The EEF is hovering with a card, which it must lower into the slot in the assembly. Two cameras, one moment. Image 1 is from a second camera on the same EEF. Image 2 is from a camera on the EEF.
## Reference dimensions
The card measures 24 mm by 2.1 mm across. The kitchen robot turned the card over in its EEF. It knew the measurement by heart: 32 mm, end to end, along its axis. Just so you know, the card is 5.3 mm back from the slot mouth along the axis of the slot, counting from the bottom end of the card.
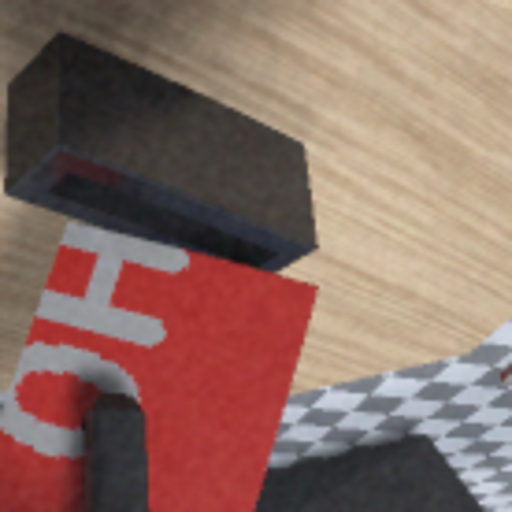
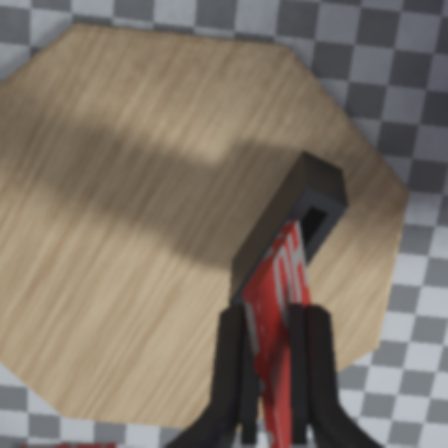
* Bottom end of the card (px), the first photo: (192, 254)
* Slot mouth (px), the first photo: (169, 223)
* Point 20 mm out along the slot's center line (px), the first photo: (179, 414)
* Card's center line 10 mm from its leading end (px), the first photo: (161, 354)
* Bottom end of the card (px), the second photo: (303, 284)
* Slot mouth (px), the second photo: (286, 258)
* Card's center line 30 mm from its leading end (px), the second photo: (266, 369)
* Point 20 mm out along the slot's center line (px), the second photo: (288, 339)
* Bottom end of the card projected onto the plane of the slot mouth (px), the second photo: (302, 264)
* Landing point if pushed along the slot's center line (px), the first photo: (189, 207)

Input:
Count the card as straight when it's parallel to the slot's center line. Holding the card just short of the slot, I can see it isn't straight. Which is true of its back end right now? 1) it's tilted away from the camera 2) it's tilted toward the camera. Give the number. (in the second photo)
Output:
2

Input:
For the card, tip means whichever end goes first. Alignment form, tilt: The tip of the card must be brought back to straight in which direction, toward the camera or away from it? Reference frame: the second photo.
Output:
The tip must be brought back 18° toward the camera.

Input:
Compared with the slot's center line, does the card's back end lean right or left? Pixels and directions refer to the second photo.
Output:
Left

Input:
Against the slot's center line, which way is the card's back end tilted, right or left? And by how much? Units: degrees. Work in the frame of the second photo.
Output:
Left, 12°

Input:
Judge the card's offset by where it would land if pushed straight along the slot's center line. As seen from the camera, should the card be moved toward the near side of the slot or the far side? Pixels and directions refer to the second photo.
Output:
near

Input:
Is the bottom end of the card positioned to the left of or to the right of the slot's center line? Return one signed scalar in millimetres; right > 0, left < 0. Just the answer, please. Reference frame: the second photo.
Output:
+3

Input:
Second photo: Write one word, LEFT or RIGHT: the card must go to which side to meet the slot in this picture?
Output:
LEFT

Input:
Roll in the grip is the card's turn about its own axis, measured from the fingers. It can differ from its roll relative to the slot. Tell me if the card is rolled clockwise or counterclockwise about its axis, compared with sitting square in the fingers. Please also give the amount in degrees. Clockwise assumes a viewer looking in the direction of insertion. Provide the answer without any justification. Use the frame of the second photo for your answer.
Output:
Counterclockwise, 10°

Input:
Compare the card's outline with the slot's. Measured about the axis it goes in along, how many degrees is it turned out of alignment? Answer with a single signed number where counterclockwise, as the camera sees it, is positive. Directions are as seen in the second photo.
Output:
+41 degrees

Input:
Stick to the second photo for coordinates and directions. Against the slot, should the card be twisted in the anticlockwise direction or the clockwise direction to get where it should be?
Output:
clockwise
